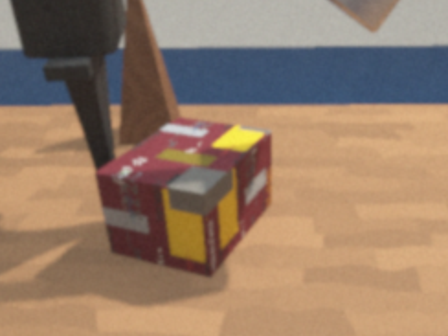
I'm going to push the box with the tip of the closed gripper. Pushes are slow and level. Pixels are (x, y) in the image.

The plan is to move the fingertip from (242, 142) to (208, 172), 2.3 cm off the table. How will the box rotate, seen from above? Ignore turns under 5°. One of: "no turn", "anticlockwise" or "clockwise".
no turn
